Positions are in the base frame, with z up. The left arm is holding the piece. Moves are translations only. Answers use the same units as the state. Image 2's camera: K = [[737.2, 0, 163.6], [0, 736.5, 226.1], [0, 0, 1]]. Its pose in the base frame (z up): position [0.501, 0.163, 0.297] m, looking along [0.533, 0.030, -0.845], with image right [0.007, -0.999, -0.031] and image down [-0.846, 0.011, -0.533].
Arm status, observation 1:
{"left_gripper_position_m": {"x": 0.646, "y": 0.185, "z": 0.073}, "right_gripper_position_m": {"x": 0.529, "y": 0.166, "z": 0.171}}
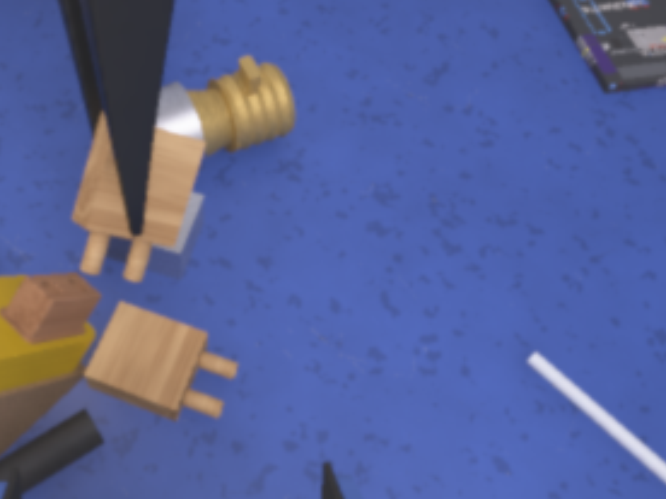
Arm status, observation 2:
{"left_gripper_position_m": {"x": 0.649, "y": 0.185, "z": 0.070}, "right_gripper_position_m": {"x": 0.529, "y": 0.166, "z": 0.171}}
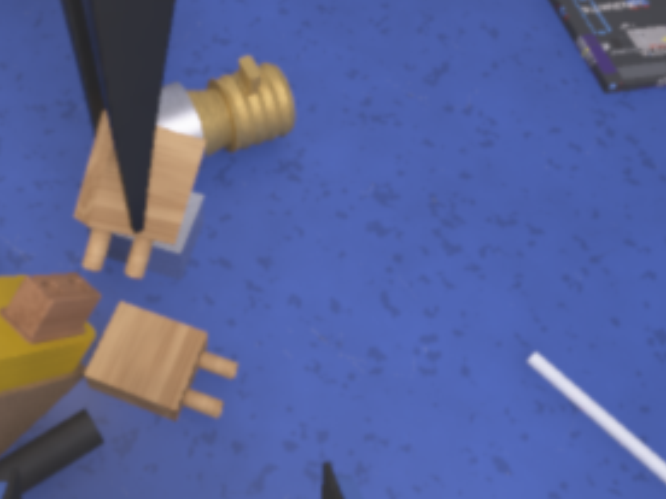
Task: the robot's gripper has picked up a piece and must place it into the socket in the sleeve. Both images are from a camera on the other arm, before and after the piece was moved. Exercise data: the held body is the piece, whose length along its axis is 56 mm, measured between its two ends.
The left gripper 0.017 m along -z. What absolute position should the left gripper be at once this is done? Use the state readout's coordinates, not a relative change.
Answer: {"x": 0.649, "y": 0.185, "z": 0.053}
